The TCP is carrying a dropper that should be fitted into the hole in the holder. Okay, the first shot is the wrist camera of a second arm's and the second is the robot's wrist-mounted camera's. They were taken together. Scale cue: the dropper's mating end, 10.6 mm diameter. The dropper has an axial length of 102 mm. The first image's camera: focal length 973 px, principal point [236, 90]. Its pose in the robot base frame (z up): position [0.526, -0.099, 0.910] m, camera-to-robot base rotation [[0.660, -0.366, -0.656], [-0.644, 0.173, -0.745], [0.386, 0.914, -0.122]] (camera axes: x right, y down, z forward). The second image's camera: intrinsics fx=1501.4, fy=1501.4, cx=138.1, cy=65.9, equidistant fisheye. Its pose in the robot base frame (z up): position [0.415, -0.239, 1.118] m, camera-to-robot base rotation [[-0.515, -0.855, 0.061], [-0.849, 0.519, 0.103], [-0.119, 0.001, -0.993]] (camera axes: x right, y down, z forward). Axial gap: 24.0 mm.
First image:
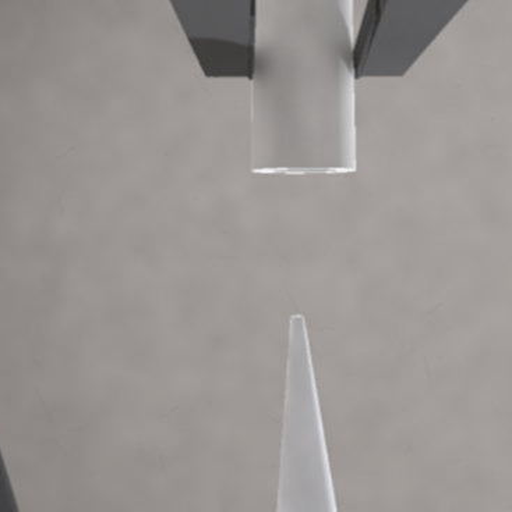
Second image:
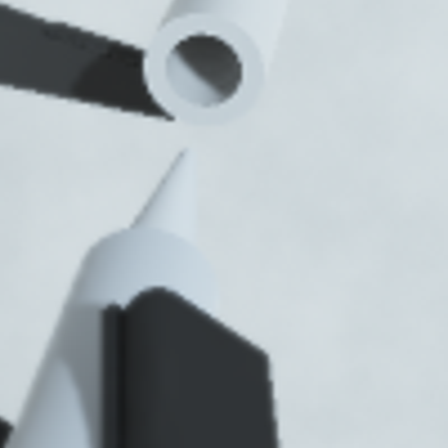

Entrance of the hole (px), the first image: [303, 170]
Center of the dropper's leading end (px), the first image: [297, 316]
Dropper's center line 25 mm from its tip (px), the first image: [304, 471]
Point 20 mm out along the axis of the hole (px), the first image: [305, 292]
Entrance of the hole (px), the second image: [203, 70]
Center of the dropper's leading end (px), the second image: [188, 154]
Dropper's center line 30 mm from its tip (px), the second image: [155, 265]
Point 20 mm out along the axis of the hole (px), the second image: [179, 129]
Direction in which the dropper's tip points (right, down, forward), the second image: [0.15, -0.35, 0.93]
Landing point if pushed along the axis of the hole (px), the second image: [216, 82]
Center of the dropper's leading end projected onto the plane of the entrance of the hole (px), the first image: [295, 171]
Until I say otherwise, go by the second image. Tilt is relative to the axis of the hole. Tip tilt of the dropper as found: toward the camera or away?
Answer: As found, the tip is tilted 3° away from the camera.
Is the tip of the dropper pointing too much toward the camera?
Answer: No
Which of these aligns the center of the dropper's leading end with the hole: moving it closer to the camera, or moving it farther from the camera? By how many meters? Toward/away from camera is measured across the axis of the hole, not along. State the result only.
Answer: Closer, 0.0009 m
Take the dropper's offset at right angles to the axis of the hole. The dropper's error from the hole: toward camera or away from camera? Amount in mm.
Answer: Away from camera, 0.9 mm.
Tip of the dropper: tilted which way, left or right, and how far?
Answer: 2° to the left
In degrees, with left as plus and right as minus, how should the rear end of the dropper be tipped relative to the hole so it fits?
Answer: +2°
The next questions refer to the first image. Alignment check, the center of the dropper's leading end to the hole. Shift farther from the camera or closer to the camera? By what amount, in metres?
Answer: Closer, 0.0020 m
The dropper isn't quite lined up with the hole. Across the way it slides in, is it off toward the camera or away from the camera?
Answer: away
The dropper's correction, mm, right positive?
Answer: 1.4 mm
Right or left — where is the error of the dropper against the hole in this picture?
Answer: Left
